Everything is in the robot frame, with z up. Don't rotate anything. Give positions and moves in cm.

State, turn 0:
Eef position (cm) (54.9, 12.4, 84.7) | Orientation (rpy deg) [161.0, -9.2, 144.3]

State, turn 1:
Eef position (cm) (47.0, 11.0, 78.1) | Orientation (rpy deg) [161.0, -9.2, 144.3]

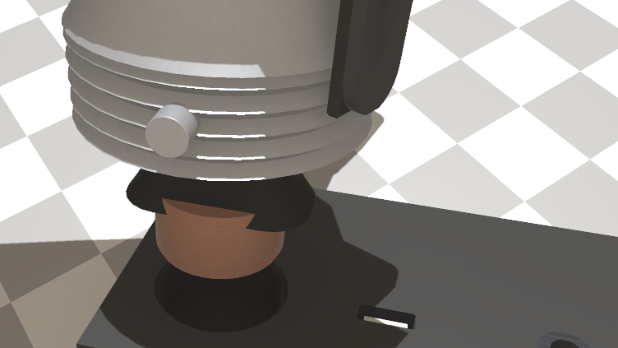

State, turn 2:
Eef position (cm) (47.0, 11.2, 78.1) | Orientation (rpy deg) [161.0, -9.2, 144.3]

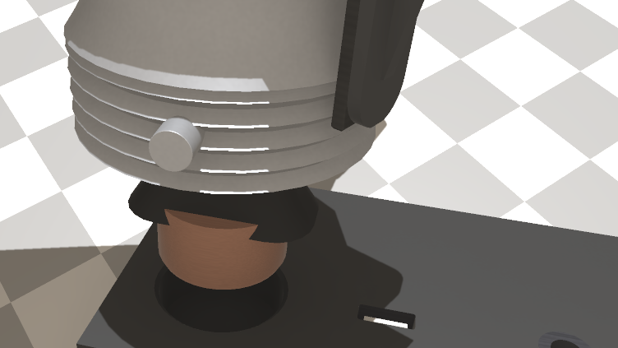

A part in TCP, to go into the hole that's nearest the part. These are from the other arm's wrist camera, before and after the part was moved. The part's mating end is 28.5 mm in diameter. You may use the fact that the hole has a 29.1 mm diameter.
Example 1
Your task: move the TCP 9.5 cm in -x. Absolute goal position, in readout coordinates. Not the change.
(37.5, 11.2, 78.1)

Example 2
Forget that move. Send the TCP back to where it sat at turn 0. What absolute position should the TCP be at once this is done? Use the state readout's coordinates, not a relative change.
(54.9, 12.4, 84.7)
